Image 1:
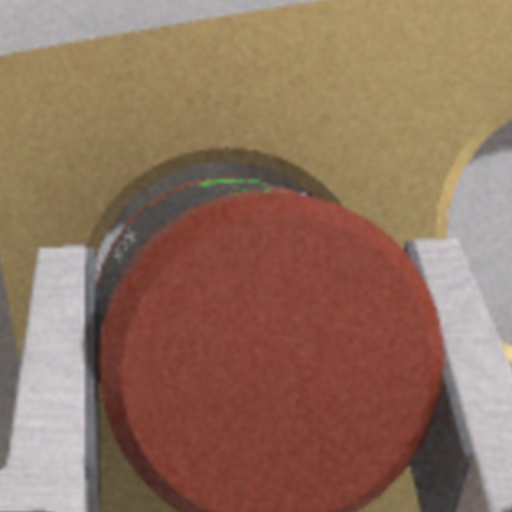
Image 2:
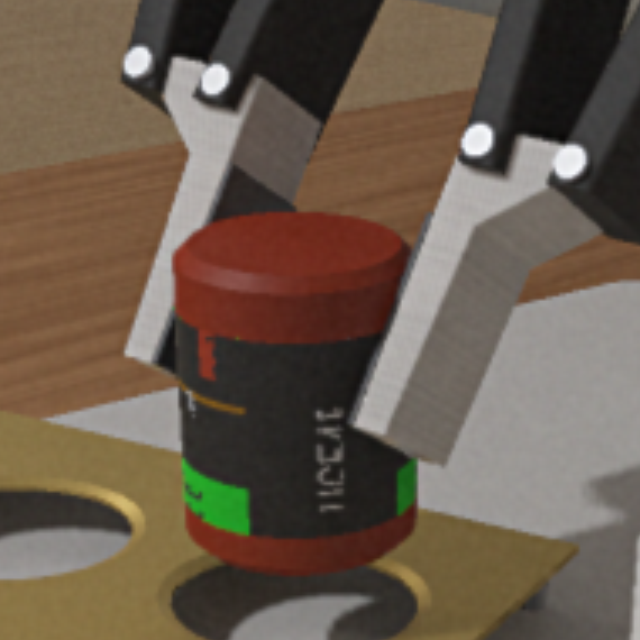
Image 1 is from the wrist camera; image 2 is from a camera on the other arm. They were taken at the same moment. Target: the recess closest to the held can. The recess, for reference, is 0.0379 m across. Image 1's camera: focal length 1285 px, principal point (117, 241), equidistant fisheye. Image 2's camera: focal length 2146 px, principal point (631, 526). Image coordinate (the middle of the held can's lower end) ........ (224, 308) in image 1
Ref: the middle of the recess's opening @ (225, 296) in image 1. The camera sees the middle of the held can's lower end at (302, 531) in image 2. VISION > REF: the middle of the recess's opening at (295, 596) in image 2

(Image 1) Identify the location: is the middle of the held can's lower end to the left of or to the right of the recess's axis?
left

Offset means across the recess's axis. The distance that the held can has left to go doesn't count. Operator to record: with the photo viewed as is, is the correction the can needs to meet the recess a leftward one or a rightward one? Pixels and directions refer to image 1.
Rightward

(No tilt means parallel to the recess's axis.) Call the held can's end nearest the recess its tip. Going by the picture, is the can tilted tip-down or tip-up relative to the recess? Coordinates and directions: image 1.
tip-down

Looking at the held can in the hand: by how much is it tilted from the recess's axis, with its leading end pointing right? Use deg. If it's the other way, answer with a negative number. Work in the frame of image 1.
-1.3
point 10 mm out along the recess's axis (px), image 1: (233, 309)
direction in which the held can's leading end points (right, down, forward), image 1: [-0.04, -0.08, 1.00]
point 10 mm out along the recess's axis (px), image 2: (296, 536)
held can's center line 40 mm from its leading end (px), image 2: (295, 279)
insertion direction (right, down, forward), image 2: [-0.08, 0.92, 0.39]
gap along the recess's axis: 11.4 mm
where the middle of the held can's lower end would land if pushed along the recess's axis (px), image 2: (300, 599)
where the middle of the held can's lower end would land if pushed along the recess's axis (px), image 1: (216, 294)
